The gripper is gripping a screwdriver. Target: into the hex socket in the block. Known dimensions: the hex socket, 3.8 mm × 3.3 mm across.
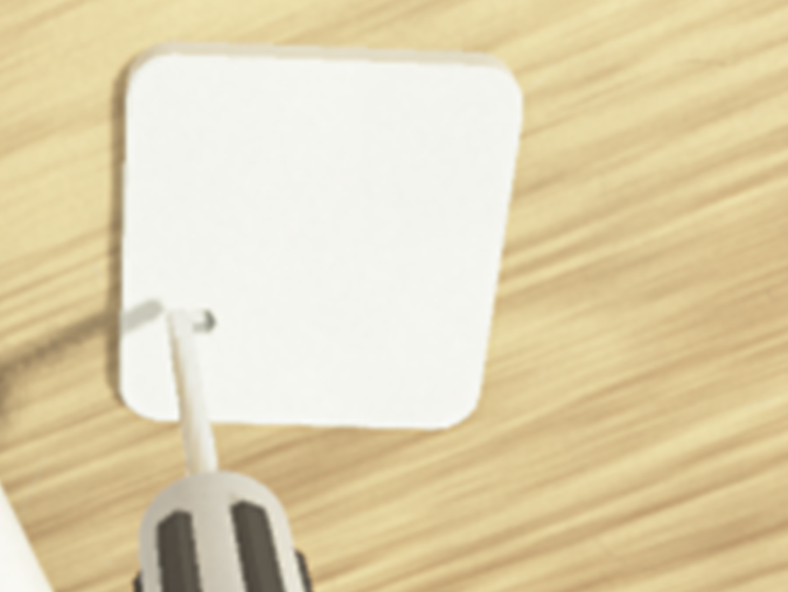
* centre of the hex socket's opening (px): (201, 323)
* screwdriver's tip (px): (177, 317)
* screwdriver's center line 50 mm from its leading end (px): (207, 504)
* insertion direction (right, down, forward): [-0.01, -0.60, 0.80]
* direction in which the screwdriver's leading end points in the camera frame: [-0.06, -0.50, 0.87]
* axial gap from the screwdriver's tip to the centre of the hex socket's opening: 7 mm
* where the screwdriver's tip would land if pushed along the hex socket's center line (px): (177, 291)
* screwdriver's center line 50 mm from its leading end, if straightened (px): (182, 561)
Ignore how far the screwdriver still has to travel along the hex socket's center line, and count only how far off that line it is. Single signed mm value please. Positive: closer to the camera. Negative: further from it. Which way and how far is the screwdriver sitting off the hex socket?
4
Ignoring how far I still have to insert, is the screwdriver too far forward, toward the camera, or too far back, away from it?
It's too far forward.
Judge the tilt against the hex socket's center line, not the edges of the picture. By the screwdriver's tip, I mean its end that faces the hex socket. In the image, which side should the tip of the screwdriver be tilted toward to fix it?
Right
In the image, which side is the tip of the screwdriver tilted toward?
Left
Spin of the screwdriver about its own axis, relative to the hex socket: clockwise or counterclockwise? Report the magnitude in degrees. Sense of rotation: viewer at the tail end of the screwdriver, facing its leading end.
Can't tell exactly from this view: somewhere between 18° clockwise and 18° counterclockwise. I'd look again from closer, or from another side.
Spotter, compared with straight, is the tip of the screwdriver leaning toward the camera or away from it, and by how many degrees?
Away from the camera, 7°
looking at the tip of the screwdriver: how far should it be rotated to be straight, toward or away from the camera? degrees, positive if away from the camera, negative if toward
-7°
